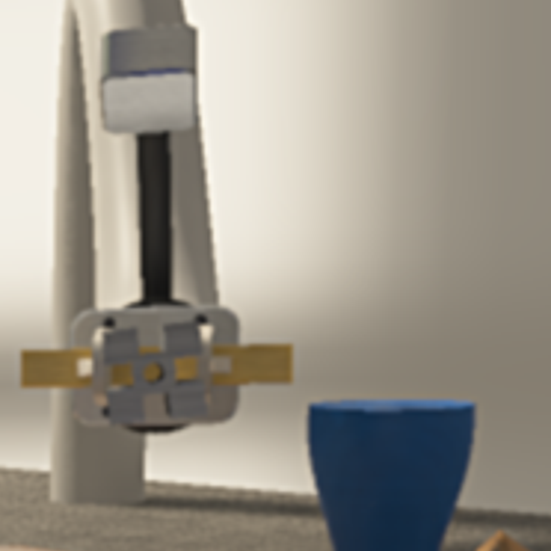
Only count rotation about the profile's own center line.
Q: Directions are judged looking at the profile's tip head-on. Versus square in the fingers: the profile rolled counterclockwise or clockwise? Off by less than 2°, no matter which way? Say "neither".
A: counterclockwise
